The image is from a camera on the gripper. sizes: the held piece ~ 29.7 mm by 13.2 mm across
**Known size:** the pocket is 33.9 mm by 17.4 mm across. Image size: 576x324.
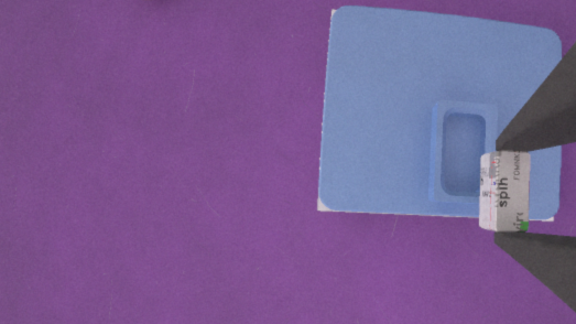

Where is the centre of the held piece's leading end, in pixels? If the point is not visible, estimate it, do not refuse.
(495, 191)

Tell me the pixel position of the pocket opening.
(466, 151)

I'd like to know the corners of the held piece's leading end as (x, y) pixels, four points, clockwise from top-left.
(481, 155), (510, 156), (508, 227), (479, 226)

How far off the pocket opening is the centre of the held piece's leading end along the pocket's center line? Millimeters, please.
13 mm

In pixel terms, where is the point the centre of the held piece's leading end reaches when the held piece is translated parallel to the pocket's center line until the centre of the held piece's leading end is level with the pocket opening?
(486, 192)

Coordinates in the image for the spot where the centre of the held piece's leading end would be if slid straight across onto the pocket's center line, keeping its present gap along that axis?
(474, 148)

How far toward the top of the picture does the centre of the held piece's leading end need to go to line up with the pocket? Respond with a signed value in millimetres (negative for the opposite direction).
19

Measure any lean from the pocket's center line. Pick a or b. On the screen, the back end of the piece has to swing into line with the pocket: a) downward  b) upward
b

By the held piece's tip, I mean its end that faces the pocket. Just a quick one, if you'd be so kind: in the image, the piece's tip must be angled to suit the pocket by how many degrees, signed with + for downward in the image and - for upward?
+2.0°

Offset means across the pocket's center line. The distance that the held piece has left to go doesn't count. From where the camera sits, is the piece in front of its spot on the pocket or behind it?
behind

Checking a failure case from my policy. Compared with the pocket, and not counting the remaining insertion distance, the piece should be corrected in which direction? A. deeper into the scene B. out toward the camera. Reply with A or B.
B

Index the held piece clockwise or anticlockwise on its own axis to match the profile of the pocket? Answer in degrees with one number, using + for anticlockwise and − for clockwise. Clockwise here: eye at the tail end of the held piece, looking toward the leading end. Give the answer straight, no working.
-1.4
